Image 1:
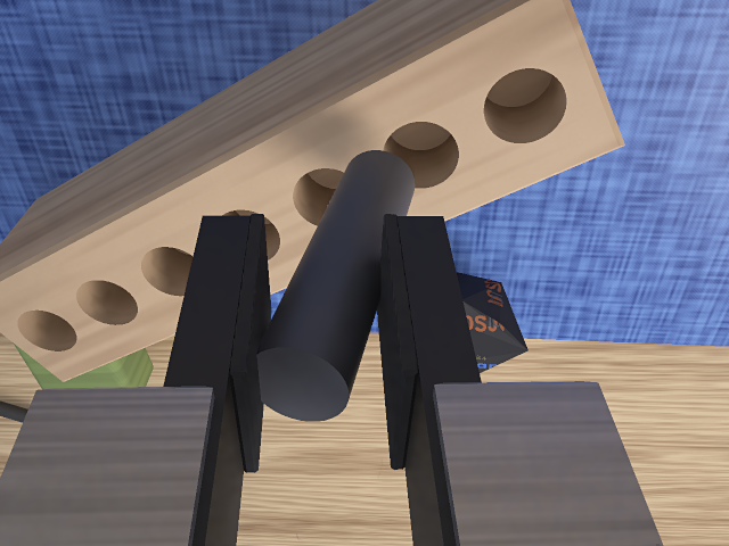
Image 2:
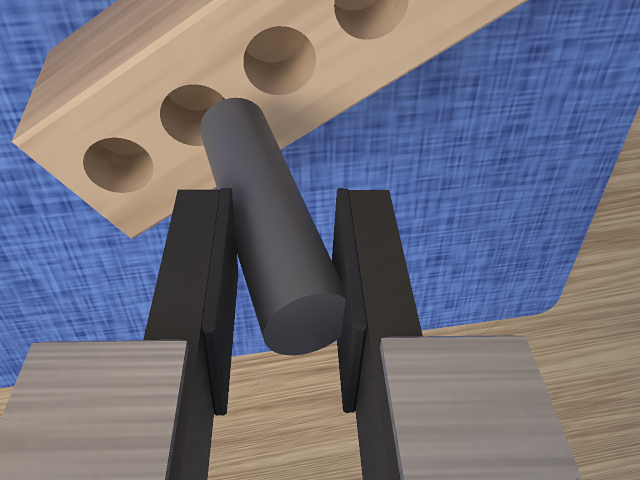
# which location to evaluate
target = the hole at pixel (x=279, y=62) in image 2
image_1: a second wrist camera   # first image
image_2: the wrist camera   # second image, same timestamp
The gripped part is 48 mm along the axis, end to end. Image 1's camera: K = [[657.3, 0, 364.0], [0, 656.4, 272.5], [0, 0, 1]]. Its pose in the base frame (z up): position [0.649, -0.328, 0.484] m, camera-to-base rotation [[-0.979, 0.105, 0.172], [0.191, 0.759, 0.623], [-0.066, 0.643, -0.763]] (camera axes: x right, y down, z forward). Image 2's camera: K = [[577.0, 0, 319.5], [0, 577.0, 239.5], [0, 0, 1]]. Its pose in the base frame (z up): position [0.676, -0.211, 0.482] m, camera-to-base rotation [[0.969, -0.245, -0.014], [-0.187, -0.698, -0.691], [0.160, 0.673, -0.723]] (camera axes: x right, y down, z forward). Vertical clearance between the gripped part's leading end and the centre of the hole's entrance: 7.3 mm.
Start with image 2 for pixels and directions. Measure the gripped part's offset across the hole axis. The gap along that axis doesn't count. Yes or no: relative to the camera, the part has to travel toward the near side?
Yes
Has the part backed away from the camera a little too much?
Yes
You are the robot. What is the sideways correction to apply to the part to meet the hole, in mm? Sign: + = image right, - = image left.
+10.6 mm
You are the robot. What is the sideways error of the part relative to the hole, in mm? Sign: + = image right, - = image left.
-10.6 mm
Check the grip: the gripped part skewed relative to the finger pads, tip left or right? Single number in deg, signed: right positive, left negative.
-15
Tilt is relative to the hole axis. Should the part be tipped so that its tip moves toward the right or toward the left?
Its tip should move toward the right.
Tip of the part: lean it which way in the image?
Right
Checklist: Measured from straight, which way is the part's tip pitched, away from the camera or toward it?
The tip is pitched 3° toward the camera.
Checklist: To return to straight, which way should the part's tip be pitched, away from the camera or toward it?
The tip should be pitched 3° away from the camera.
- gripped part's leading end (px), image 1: (379, 182)
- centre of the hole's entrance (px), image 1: (328, 199)
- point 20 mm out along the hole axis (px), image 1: (315, 265)
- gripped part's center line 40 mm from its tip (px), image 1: (316, 339)
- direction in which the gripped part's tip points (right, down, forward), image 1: [0.22, -0.60, 0.77]
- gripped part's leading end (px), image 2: (233, 127)
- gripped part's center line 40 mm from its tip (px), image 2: (292, 281)
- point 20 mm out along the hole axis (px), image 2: (293, 117)
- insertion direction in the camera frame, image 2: [-0.16, -0.67, 0.72]
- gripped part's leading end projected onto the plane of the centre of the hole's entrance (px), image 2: (231, 107)
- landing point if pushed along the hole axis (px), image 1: (381, 161)
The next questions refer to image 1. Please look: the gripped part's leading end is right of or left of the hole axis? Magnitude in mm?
right, 8.7 mm
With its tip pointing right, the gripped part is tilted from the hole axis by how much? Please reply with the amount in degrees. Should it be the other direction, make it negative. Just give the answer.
9
